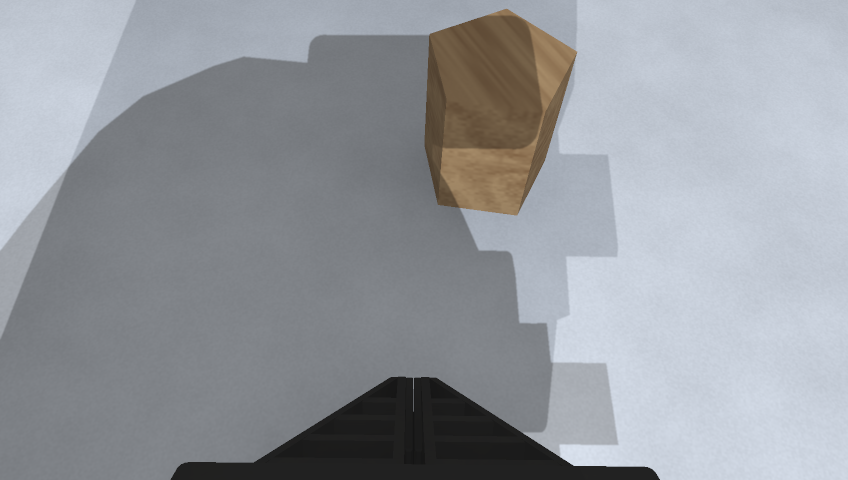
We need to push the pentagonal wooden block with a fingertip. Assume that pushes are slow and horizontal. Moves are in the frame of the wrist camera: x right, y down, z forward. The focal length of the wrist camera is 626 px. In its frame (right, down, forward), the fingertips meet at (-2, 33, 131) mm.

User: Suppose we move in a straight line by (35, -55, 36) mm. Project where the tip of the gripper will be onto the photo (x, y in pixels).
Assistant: (545, 157)

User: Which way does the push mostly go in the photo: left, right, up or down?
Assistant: up

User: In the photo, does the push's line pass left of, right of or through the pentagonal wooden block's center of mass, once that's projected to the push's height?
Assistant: Right of it

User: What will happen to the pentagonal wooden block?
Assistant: It slides, and turns counterclockwise by about 35° (seen from above).
